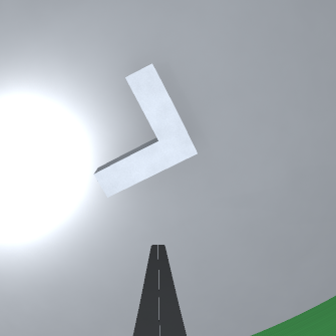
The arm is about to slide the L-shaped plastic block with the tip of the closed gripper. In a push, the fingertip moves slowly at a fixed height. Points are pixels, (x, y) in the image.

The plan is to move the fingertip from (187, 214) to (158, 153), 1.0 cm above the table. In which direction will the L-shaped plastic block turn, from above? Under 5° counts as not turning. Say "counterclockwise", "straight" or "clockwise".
straight
